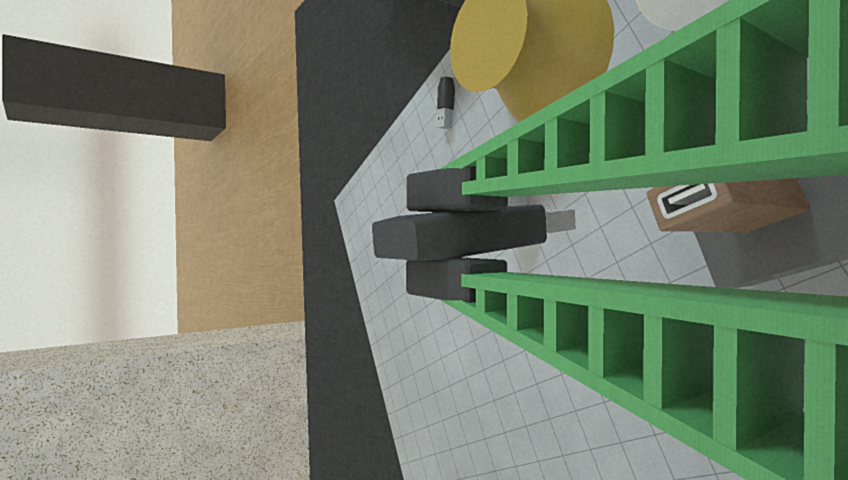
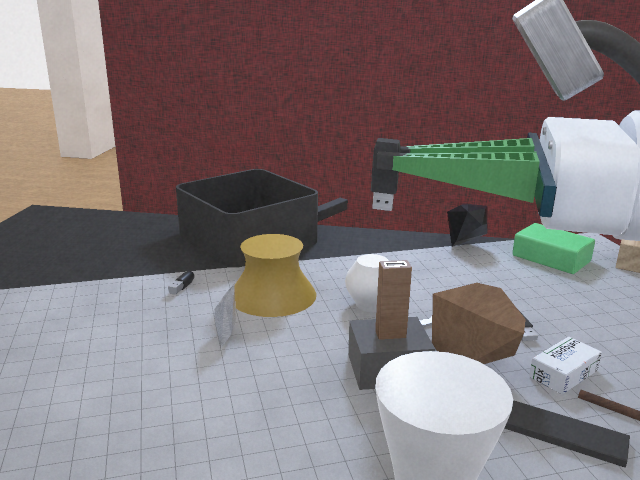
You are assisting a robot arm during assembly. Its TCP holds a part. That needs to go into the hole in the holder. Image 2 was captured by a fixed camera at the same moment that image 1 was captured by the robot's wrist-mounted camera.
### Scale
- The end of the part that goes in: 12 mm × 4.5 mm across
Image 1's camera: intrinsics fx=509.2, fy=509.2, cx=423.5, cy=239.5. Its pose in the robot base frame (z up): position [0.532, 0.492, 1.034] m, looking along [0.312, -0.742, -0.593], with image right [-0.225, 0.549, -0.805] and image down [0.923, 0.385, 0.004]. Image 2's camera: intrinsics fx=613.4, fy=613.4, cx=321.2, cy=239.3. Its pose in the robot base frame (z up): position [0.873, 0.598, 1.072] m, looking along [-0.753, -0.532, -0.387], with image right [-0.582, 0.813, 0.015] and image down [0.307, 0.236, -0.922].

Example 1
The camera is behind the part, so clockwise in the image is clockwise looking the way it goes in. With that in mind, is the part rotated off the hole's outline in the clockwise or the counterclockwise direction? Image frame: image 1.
It's rotated off in the clockwise direction.
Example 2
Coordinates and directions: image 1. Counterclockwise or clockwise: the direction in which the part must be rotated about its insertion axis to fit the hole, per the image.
counterclockwise
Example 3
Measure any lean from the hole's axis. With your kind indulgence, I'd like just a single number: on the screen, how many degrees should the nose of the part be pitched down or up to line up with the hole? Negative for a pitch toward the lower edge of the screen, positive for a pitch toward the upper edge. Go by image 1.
-5°
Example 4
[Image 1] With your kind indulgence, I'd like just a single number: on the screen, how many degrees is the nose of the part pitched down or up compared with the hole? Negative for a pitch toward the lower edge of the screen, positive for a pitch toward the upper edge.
+5°
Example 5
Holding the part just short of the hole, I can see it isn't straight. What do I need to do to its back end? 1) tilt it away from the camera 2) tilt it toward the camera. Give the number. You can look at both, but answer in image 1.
1
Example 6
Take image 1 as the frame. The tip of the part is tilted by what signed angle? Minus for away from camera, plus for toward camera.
-3°
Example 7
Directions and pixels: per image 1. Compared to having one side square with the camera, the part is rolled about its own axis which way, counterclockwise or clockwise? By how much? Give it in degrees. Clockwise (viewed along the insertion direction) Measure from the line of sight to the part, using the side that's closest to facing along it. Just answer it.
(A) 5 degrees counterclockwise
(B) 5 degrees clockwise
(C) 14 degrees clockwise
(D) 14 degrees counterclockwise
B
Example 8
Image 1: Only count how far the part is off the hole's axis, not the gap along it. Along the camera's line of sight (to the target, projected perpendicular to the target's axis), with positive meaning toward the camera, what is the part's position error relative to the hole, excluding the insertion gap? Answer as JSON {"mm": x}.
{"mm": -9}
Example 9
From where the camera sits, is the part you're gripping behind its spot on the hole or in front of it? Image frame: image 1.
Behind
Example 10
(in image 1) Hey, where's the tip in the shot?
(553, 219)
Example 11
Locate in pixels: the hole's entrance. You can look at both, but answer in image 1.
(685, 196)
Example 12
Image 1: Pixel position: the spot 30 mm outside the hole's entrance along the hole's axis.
(618, 190)
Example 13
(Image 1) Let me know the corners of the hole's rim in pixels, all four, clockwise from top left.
(661, 198), (705, 177), (712, 195), (667, 214)
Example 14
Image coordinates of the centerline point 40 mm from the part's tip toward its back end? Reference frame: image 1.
(413, 237)
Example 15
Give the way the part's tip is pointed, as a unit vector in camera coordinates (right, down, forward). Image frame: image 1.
[0.78, -0.10, 0.62]
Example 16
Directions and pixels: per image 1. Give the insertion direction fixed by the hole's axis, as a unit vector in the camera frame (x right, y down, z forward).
[0.81, 0.00, 0.59]
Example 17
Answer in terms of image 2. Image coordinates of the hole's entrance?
(395, 264)
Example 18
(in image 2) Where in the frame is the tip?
(382, 208)
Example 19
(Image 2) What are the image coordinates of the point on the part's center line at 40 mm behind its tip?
(387, 147)
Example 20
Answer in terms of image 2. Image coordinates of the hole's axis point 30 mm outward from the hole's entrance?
(398, 221)
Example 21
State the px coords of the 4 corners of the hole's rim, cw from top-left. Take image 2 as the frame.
(385, 263), (403, 262), (405, 265), (387, 266)
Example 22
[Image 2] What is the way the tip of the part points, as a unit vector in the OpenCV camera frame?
[-0.03, 0.88, 0.48]
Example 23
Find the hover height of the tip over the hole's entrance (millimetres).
40 mm
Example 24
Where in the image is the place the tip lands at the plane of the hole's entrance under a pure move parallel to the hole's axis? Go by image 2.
(379, 266)
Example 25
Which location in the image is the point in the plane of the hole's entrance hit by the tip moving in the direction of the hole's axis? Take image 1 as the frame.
(649, 222)
